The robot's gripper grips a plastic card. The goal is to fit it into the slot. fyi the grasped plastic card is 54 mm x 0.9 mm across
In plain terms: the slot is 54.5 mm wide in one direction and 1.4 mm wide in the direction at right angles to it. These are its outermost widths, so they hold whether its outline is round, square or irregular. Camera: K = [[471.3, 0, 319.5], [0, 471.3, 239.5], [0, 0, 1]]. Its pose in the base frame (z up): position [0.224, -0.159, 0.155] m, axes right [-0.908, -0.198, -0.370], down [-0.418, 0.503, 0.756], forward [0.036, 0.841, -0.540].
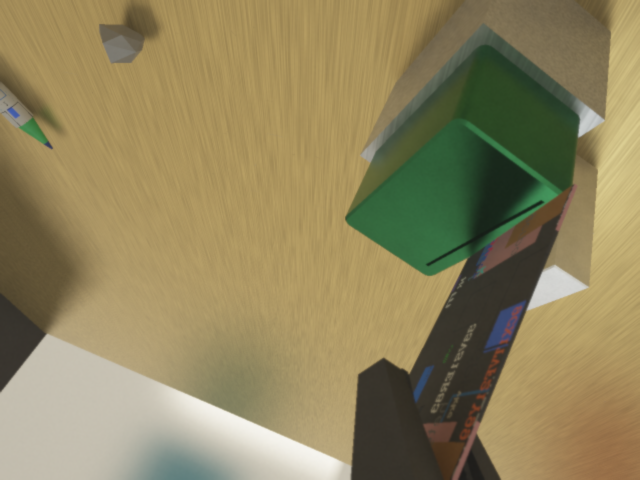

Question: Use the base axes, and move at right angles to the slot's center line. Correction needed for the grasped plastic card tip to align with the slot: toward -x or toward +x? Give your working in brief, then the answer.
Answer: Move to the right ≈ -10.0 mm, along [-0.93, -0.36, 0.00]
Move away from the viewer ≈ 13.1 mm, along [-0.36, 0.93, 0.00]
x: -10.0 × -0.93 + 13.1 × -0.36 = 4.6 mm
Final answer: +x
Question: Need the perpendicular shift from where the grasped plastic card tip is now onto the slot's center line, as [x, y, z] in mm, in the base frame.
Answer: [4.6, 15.8, 0.0]
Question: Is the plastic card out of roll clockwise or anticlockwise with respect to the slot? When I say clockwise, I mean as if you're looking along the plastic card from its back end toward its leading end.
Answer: Anticlockwise
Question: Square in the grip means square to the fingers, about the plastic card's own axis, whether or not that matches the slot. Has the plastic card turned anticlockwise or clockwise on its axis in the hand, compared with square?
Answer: Anticlockwise
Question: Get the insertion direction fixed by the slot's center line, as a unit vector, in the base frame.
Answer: [0.00, 0.00, -1.00]
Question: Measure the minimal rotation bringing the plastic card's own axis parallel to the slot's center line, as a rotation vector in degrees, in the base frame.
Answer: [7, -8, 0]
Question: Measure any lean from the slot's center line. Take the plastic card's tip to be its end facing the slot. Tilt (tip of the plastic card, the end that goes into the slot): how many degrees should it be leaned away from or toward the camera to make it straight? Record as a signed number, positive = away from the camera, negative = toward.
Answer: 3°
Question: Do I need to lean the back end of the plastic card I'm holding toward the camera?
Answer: Yes.
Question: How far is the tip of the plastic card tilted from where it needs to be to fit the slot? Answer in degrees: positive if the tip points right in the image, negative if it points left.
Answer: +10°
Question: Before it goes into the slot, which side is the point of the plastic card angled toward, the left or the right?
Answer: It's angled toward the right.
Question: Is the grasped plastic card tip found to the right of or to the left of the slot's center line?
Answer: Right
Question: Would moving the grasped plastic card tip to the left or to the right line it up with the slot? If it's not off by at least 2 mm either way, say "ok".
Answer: Left
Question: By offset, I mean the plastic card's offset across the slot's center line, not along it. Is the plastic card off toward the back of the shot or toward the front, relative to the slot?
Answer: Toward the front
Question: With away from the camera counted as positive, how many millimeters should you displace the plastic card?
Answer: 13.1 mm
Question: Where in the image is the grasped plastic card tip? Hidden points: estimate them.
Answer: (513, 227)
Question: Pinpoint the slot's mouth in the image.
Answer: (476, 237)
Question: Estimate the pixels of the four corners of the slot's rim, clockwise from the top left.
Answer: (426, 263), (538, 201), (542, 203), (429, 265)
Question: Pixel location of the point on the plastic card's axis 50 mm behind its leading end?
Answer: (446, 371)
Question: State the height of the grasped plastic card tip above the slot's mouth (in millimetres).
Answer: 4.0 mm
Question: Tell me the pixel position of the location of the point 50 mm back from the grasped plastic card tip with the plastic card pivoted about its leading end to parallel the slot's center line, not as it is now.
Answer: (482, 381)
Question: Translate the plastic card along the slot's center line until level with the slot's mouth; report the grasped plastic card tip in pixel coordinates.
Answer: (515, 217)
